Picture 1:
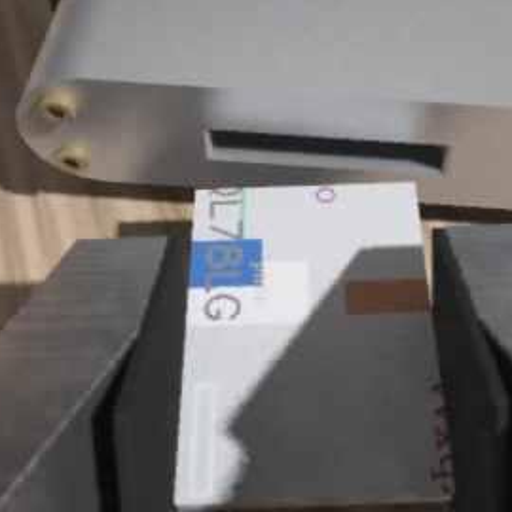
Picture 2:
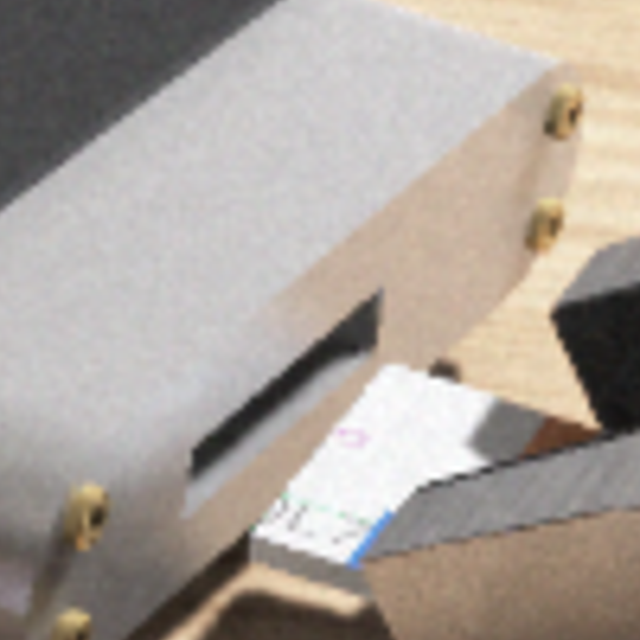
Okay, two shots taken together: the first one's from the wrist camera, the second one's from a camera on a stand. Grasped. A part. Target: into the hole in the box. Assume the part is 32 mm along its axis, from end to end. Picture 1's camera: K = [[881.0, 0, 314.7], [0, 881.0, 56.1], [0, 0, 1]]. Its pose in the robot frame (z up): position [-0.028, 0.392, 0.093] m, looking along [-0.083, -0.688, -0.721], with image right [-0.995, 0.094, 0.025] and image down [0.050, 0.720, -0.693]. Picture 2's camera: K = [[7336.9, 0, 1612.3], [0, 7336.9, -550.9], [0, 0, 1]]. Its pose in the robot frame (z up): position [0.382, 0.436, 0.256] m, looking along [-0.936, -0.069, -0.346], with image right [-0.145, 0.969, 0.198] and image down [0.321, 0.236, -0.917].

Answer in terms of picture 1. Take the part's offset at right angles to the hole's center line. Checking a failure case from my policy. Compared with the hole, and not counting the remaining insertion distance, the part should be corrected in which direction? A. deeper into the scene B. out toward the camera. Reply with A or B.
B

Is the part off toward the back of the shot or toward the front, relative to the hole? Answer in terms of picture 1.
Toward the back

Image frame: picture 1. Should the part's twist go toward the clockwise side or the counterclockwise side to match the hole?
clockwise

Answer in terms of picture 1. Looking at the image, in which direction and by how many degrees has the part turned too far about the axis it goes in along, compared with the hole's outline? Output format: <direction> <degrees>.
counterclockwise 2.2

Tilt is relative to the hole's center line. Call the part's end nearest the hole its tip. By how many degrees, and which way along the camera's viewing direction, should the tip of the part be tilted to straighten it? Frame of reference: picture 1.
1.6° away from the camera

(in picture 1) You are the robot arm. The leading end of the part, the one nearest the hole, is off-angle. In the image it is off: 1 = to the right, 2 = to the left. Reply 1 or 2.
2

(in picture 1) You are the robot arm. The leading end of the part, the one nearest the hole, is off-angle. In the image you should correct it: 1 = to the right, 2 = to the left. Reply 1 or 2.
1
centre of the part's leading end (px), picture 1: (305, 190)
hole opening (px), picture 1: (327, 152)
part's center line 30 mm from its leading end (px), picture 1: (314, 478)
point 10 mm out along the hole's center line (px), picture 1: (321, 229)
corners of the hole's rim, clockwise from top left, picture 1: (208, 132), (448, 148), (442, 172), (211, 156)
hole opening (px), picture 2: (286, 399)
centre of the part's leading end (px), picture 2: (317, 459)
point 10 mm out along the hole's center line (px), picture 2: (422, 446)
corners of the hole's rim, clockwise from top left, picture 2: (196, 450), (381, 293), (372, 350), (187, 510)
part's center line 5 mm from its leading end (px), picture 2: (388, 481)
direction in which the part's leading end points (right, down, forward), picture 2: [-0.95, -0.28, 0.11]
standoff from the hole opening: 3.7 mm
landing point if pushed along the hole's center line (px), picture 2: (267, 441)
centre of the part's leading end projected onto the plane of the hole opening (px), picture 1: (307, 163)

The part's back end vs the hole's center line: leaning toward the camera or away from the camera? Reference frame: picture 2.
away

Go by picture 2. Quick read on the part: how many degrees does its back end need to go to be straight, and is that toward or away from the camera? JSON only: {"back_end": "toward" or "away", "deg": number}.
{"back_end": "toward", "deg": 5.8}
